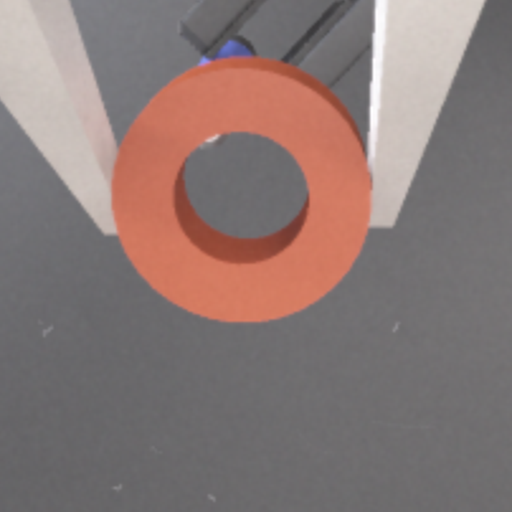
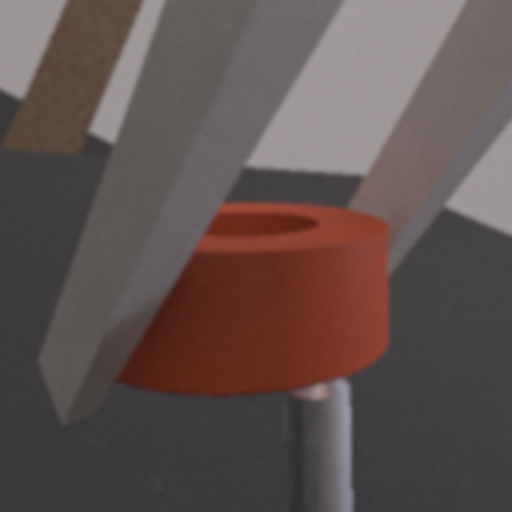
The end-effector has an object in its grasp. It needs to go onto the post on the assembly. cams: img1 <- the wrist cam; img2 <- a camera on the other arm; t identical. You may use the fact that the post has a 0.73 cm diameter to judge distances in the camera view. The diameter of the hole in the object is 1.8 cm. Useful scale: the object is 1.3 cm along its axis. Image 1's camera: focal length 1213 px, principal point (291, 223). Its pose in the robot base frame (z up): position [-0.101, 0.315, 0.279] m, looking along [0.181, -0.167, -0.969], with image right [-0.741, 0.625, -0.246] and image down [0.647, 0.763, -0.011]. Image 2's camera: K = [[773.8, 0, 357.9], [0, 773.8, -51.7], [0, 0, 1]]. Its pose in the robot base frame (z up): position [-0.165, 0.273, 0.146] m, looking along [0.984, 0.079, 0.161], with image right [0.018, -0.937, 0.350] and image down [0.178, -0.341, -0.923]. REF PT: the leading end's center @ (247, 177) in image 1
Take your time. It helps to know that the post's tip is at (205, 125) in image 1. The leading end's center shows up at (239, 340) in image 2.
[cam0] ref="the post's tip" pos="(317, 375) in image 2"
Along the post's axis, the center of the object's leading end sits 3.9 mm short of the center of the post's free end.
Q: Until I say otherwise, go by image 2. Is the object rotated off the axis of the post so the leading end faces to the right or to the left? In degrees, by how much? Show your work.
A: Leading end at (239, 340)
10 mm back along its center line: (242, 249)
If it were straight, that would be at (240, 249)
The difference has a component of 2.5 px to the right
At about 8.53 px/mm, that's 2.5 / 8.53 = 0.3 mm
Its back end leans asin(0.3 / 10) = 2° that way, so its leading end points to the left
=> left, 2°

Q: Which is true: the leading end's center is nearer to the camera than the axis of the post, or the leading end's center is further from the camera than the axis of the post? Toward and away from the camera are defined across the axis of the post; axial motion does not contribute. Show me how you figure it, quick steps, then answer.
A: Image 2: leading end at (239, 340), post at (317, 375)
Image 1: leading end at (247, 177), post at (205, 125)
Let g be the gap along the axis, d the offset away from image 2's camera, and s the offset to the right in image 2
s ≈ -9.0 mm
In image 2 it looks 3.9 mm out along the axis: 0.95 g + 0.3 d + 0.01 s = 3.9
In image 1 it looks 4.6 mm out along the axis: 0.22 g + 0.92 d - 0.32 s = 4.6
Solving: g = 3.9 mm, d = 0.9 mm
=> further
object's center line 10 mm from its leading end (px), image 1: (242, 193)
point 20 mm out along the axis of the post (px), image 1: (192, 157)
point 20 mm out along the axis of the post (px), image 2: (316, 194)
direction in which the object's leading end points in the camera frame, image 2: [-0.01, 0.98, -0.19]
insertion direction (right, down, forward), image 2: [0.02, 0.98, -0.20]
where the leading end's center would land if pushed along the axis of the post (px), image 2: (239, 376)
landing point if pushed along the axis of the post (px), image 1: (248, 170)

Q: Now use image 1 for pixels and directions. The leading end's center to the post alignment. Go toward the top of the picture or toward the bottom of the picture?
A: up

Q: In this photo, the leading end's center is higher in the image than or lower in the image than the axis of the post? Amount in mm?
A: lower, 6.7 mm
